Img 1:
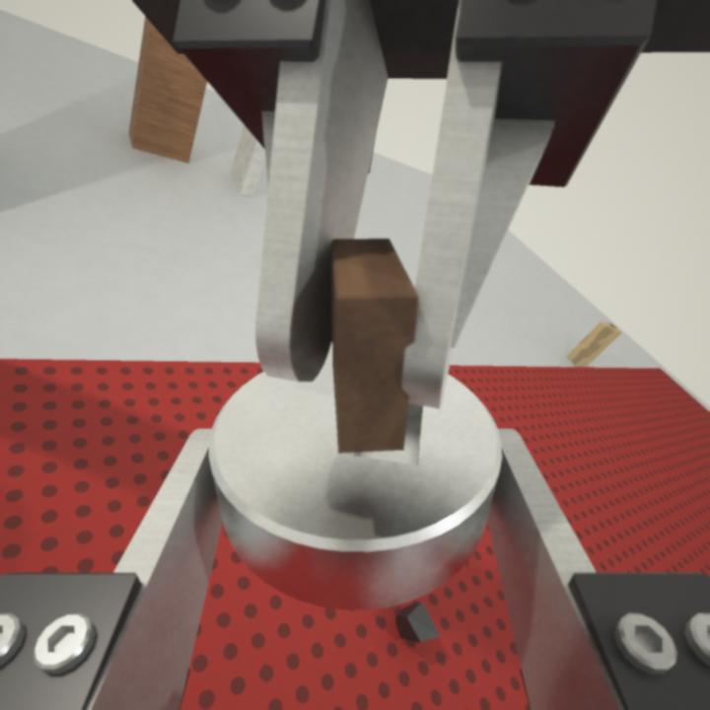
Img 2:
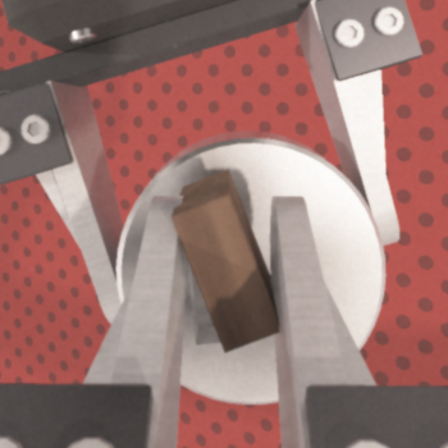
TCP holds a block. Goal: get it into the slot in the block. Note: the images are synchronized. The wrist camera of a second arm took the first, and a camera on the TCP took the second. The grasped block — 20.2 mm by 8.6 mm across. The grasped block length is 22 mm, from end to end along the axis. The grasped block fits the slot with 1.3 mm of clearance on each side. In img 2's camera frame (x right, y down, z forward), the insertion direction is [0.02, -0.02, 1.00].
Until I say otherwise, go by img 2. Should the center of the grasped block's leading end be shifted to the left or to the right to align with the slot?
Left

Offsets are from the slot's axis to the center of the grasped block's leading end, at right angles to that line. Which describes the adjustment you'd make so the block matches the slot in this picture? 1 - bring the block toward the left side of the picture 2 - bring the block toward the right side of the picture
1

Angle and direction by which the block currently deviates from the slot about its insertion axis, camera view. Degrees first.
15° counterclockwise

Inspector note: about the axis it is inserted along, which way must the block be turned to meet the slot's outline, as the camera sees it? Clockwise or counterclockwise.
clockwise

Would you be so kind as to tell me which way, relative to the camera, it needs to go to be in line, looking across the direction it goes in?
Away from the camera

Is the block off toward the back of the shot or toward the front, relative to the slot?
Toward the front

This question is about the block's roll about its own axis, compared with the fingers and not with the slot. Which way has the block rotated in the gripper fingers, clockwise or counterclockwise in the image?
Counterclockwise

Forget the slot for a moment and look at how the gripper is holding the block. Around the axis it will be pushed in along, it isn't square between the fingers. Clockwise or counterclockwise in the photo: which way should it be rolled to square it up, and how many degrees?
clockwise, 21 degrees

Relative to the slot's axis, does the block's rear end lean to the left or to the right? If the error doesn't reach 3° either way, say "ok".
ok
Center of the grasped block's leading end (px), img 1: (363, 405)
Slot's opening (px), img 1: (392, 418)
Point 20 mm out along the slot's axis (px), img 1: (399, 326)
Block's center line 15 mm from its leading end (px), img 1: (366, 314)
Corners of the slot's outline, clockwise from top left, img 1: (373, 381), (425, 387), (417, 465), (353, 455)
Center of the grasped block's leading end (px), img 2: (226, 230)
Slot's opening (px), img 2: (217, 286)
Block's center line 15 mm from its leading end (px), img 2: (226, 258)
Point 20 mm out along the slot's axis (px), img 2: (215, 331)
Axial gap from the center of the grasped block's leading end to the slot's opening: 13.8 mm
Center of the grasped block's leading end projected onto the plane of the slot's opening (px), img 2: (226, 212)
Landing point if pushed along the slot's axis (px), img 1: (361, 471)

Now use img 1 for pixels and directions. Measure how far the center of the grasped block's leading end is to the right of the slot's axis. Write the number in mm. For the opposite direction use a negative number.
-5.0

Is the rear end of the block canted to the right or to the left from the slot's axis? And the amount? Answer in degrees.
0°
